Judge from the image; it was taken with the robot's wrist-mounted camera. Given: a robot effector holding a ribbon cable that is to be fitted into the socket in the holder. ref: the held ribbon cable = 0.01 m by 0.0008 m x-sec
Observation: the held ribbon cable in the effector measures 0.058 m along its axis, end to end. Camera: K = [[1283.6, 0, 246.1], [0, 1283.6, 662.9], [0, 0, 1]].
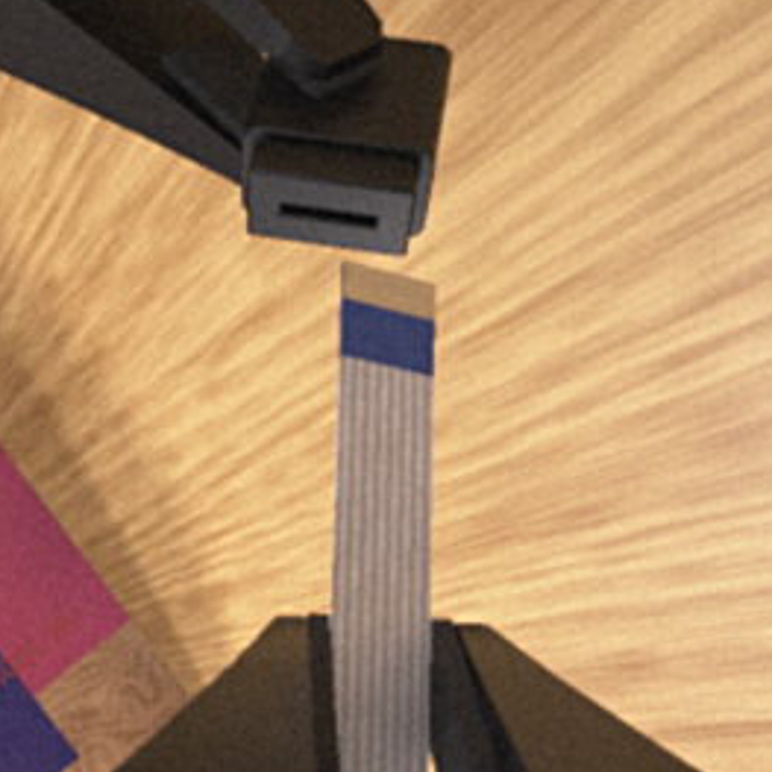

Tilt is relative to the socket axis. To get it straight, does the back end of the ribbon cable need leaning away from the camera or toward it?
Toward the camera
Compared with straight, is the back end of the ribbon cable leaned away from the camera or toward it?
Away from the camera
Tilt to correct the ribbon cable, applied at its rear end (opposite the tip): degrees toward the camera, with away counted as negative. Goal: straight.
15.1°
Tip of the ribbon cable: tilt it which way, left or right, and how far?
8.7° to the right
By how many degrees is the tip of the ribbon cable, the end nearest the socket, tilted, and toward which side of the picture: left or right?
8.7° to the left
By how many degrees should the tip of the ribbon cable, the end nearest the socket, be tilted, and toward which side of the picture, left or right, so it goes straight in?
8.7° to the right
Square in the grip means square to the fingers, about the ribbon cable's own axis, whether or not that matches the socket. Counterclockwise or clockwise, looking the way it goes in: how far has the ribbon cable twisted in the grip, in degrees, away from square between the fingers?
clockwise, 22.8 degrees
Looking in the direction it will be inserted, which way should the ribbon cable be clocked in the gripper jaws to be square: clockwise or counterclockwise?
Counterclockwise
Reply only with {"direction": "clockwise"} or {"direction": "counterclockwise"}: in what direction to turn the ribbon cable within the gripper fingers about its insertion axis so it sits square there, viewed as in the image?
{"direction": "counterclockwise"}
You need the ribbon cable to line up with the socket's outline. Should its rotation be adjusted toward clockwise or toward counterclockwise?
It should be adjusted toward counterclockwise.
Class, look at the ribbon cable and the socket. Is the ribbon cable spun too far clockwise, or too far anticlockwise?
clockwise
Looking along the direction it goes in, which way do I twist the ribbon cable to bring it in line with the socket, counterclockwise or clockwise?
Twist it 22.8° counterclockwise.
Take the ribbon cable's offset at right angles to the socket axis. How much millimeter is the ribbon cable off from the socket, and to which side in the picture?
7.4 mm to the right
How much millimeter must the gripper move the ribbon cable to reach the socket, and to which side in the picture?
7.4 mm to the left
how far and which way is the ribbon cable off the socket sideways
7.4 mm right
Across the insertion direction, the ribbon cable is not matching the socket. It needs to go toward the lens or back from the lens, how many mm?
Back from the lens, 10.1 mm.
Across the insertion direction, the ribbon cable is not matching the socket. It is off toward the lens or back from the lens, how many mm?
Toward the lens, 10.1 mm.
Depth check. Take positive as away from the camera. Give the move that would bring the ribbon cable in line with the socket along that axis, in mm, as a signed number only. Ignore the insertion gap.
+10.1
